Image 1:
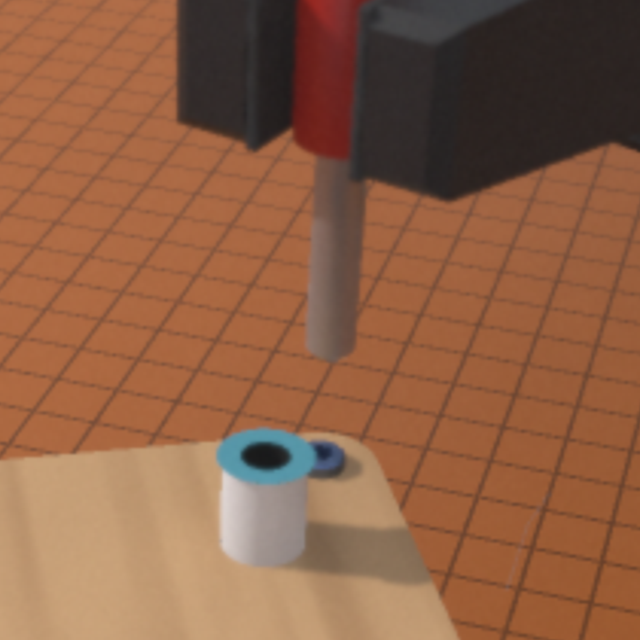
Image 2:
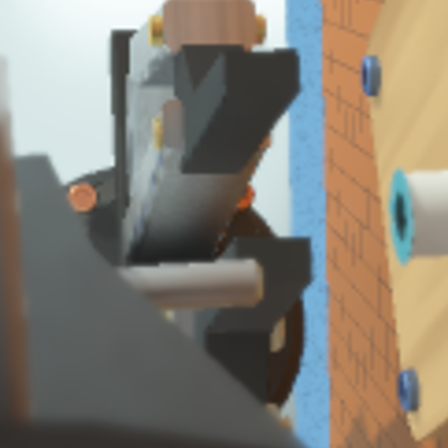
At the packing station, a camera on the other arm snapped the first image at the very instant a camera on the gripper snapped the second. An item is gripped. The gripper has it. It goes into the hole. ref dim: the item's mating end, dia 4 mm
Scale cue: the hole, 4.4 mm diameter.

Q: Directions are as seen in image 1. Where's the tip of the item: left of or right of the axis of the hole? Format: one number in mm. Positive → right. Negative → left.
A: 4.8

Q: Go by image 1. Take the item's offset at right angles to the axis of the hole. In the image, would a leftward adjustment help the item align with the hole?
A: Yes

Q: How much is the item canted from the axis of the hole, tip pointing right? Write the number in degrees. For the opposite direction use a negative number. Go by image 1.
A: 0

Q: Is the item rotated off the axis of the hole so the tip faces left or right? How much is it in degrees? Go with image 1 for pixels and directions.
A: 0°

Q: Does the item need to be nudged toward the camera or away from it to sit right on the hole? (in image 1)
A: Away from it
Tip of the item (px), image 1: [330, 351]
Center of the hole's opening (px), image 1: [266, 456]
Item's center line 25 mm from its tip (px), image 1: [349, 44]
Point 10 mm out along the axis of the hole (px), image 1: [270, 353]
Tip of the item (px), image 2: [260, 281]
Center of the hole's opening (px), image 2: [401, 216]
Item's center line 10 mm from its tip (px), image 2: [148, 289]
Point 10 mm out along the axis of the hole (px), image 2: [286, 223]
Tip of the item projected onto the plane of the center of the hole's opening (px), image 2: [397, 272]
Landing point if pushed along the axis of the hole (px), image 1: [322, 478]
